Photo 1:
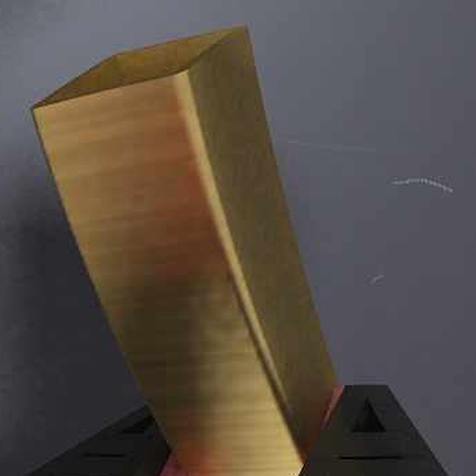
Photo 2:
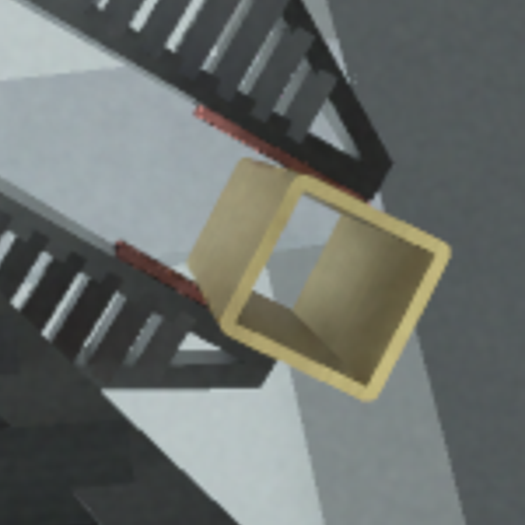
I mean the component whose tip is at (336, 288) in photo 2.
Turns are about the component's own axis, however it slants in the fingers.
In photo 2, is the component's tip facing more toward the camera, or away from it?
toward

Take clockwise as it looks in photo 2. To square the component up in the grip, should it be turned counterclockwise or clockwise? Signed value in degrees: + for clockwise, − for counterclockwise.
3
